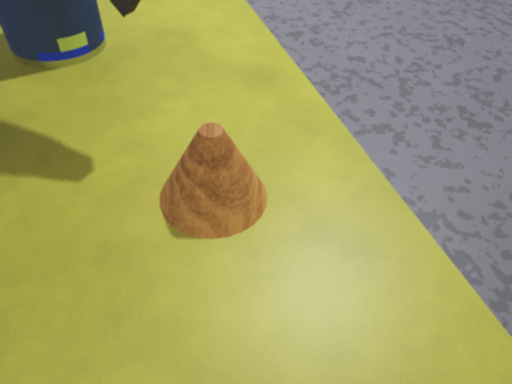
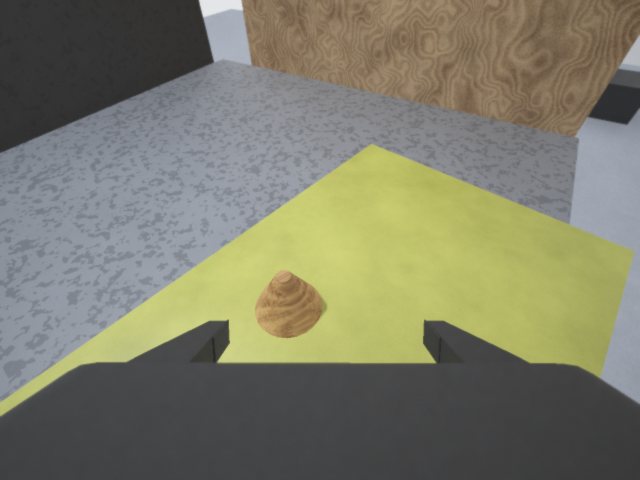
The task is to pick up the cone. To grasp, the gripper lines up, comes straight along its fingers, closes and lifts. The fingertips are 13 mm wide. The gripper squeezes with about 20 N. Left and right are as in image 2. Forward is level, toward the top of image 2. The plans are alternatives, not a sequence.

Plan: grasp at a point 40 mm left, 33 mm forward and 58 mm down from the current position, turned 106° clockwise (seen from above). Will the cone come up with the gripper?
No.

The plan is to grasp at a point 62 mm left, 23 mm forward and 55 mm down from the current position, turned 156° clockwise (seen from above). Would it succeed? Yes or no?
No
